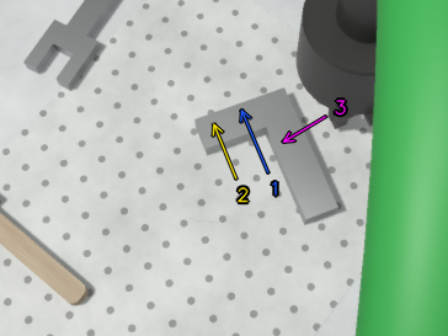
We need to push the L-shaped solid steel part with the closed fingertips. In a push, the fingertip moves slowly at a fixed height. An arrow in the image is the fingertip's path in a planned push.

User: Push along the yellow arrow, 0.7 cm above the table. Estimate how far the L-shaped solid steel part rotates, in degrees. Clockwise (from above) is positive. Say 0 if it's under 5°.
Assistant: 22
